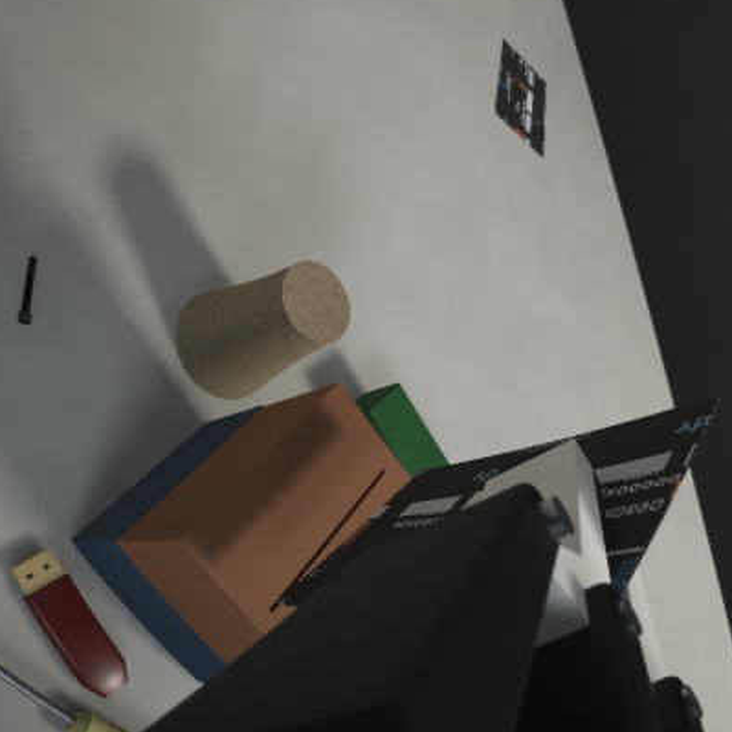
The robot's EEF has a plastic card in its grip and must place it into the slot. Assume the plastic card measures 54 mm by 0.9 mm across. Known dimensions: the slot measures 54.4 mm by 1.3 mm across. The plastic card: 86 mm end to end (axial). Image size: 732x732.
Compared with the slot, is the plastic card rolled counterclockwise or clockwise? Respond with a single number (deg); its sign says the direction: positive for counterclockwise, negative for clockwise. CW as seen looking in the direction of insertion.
-7
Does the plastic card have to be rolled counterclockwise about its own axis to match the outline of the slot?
yes
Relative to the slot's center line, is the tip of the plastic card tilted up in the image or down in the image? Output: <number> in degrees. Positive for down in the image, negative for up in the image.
-1
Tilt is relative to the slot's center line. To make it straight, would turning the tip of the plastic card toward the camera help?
Yes
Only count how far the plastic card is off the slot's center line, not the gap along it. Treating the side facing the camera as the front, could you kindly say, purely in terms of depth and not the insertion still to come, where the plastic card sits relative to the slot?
In front of it
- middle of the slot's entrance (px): [331, 536]
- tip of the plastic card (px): [354, 533]
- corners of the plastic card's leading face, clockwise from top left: [280, 597], [416, 473], [418, 476], [282, 601]
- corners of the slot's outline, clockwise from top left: [381, 470], [383, 474], [274, 610], [271, 606]
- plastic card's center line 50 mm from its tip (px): [510, 516]
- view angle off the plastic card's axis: 35°
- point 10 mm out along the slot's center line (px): [357, 533]
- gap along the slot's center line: 13 mm
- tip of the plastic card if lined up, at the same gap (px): [365, 532]
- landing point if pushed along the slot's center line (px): [321, 536]
